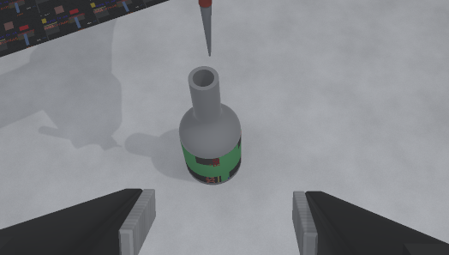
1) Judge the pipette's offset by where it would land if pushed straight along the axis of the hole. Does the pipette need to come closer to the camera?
No.

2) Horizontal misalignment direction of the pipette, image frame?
right
